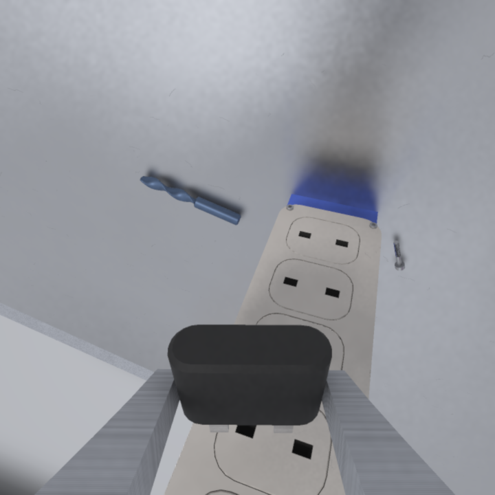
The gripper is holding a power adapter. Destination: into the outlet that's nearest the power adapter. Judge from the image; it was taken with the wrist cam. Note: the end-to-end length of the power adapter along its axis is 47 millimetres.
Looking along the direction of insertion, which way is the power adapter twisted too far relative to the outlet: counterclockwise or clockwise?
counterclockwise
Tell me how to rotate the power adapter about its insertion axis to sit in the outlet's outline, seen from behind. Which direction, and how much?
Clockwise, 17 degrees
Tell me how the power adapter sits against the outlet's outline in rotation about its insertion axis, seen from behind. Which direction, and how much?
Counterclockwise, 17 degrees
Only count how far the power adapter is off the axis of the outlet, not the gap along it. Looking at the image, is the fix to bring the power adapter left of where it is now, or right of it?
The fix is to bring it right.
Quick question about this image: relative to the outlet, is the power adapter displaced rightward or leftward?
It's displaced leftward.
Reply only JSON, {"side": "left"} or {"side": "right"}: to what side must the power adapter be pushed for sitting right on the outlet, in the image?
{"side": "right"}
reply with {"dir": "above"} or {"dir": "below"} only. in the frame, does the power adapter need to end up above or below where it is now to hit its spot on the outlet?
{"dir": "below"}
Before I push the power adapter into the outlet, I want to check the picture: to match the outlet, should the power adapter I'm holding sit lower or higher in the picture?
lower
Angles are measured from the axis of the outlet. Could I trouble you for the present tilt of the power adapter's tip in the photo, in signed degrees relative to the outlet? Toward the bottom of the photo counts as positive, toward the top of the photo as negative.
+10°
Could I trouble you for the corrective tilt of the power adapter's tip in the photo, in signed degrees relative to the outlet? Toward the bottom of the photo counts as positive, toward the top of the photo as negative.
-10°
